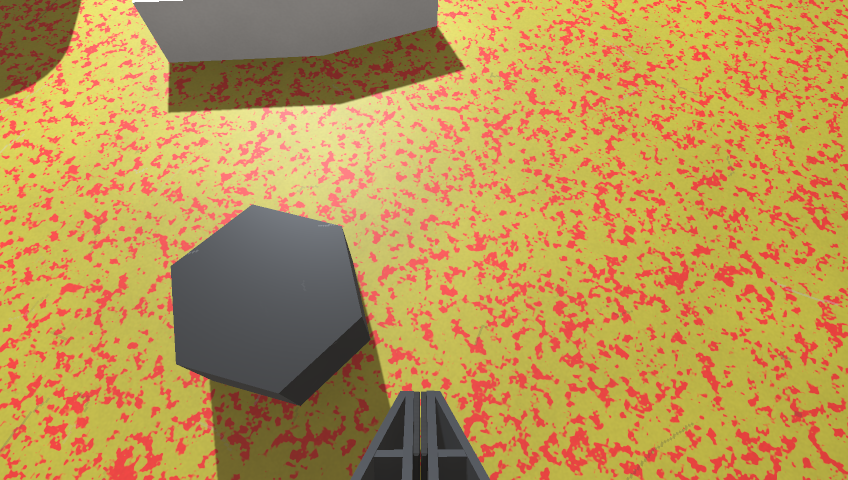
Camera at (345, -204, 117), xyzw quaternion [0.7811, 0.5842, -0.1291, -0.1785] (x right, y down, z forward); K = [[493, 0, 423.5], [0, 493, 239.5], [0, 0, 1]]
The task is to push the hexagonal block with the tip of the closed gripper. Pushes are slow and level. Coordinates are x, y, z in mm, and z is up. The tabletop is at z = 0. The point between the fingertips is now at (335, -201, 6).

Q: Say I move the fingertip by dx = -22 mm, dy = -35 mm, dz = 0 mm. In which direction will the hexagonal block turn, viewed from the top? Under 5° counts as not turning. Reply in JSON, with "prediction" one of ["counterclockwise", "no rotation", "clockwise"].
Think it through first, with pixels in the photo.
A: The push goes from (420, 417) to (241, 362).
In the photo, it goes mostly left.
The center of mass is at (276, 305). Projected to the push's height, it's at (280, 309).
The push's line passes below the center of mass.
Pushing left, below the center of mass, turns it clockwise.
Answer: {"prediction": "clockwise"}
